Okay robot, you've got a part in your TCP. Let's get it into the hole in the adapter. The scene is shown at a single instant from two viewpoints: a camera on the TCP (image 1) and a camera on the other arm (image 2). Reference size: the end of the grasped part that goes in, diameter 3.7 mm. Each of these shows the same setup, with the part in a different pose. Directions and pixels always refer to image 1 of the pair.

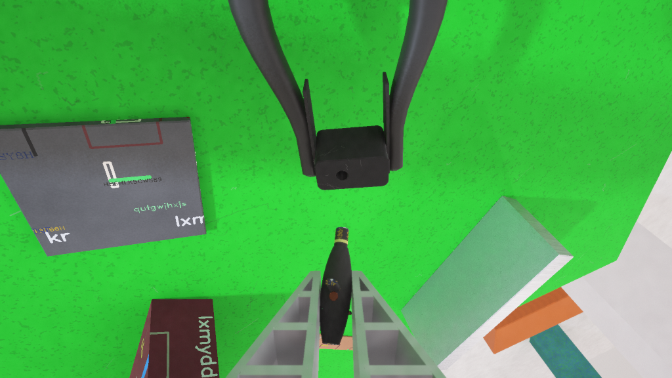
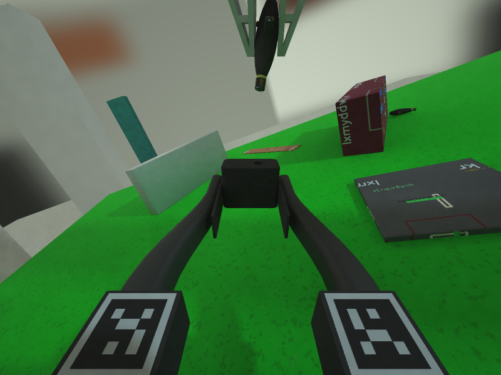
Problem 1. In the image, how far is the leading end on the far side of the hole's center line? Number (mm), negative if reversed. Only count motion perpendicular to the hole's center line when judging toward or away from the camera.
-5.6
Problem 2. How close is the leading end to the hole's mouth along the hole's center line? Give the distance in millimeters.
30.2 mm

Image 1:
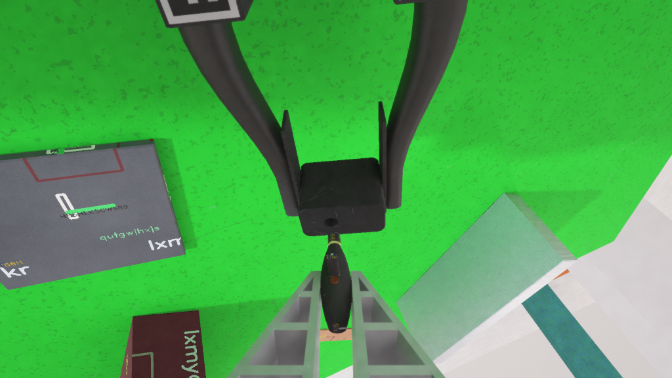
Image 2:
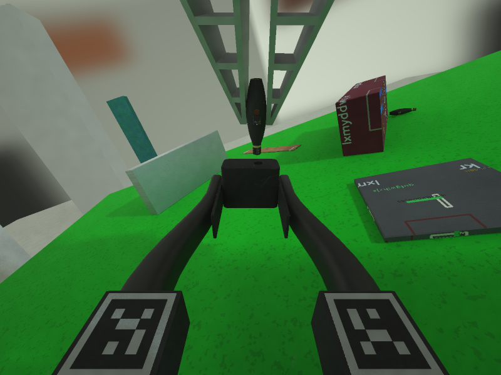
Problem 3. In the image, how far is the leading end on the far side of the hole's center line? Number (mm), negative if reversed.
1.3
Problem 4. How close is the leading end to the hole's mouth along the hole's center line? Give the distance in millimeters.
4.1 mm
